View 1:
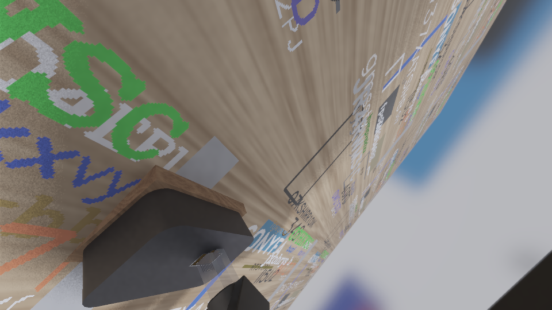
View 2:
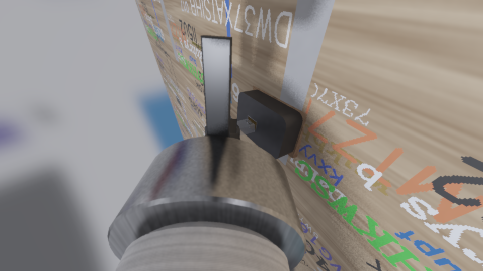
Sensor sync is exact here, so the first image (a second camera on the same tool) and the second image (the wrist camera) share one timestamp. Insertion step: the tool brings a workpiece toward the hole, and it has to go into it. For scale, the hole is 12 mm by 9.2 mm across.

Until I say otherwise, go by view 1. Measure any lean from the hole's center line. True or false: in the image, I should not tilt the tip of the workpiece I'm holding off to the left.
True
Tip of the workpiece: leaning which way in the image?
Left
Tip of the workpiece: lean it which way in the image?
Right
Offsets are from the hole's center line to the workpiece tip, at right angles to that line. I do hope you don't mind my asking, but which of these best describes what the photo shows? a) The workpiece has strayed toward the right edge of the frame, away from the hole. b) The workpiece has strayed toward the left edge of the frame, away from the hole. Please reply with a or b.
a
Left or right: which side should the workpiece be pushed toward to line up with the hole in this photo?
left
